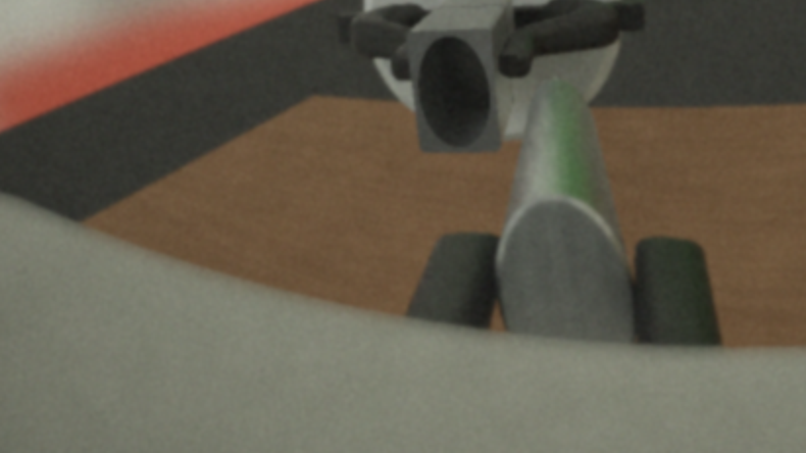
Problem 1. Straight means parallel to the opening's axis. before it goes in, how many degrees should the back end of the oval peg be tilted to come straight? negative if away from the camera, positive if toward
-8°

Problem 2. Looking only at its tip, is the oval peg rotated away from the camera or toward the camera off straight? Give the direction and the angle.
Away from the camera, 8°

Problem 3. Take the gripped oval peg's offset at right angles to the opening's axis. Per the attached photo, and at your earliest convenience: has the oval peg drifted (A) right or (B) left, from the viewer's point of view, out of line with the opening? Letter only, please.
A

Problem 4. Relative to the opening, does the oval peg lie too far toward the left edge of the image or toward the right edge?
It lies too far toward the right edge.

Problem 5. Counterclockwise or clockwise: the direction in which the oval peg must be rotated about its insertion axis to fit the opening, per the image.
clockwise

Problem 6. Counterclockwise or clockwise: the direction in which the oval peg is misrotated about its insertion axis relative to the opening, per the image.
counterclockwise

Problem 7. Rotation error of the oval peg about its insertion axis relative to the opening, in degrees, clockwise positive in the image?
-5

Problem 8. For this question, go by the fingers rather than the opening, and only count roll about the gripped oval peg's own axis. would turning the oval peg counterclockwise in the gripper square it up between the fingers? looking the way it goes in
no

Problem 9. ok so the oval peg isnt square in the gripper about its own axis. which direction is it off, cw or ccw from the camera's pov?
ccw
